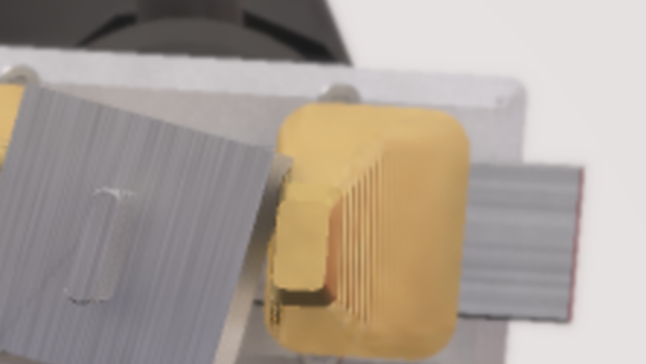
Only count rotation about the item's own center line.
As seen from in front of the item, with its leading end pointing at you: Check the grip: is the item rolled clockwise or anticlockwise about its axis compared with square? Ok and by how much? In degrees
clockwise, 12°
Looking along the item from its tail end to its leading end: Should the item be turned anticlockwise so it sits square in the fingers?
no
